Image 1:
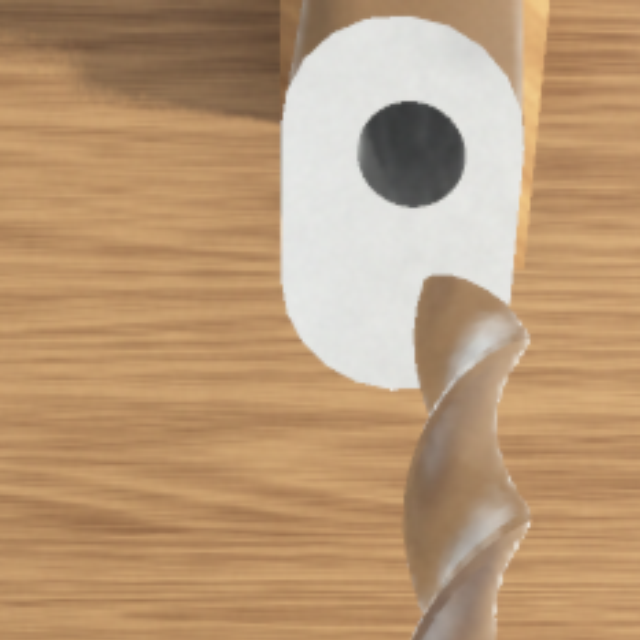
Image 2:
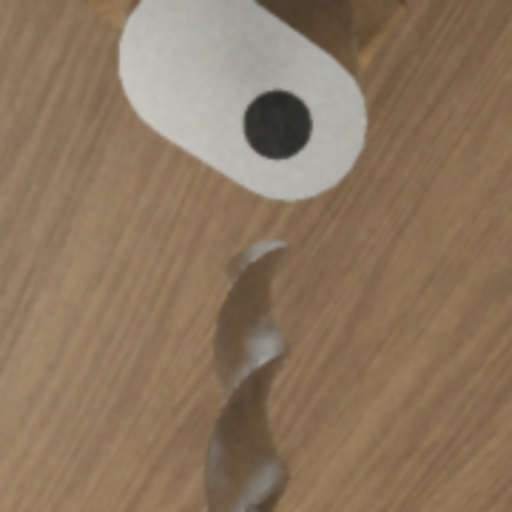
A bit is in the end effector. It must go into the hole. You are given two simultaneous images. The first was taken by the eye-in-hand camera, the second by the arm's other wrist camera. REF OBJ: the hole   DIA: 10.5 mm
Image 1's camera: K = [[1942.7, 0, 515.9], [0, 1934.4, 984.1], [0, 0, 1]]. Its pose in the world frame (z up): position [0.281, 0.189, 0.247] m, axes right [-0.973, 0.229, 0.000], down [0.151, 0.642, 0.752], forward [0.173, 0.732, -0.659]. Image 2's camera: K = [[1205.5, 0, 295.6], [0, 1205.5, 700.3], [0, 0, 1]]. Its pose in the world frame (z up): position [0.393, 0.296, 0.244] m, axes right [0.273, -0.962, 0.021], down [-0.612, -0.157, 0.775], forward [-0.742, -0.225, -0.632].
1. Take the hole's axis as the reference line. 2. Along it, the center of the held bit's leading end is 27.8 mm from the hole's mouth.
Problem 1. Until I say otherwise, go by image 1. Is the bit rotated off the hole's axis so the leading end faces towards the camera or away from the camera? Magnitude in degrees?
Towards, 1 degree
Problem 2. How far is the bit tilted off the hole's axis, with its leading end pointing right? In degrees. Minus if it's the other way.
0
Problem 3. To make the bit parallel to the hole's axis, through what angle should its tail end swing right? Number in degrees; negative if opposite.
0
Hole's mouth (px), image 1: (411, 155)
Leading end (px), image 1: (472, 309)
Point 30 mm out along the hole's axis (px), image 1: (398, 318)
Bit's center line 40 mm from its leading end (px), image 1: (465, 604)
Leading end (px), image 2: (256, 260)
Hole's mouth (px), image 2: (277, 125)
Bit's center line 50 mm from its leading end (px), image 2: (246, 500)
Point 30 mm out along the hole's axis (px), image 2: (280, 232)
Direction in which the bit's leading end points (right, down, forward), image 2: [0.00, -0.77, 0.64]
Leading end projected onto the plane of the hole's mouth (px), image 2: (256, 161)
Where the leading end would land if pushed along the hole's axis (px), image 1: (477, 158)
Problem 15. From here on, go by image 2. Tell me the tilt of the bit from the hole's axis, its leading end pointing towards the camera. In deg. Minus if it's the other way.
-1
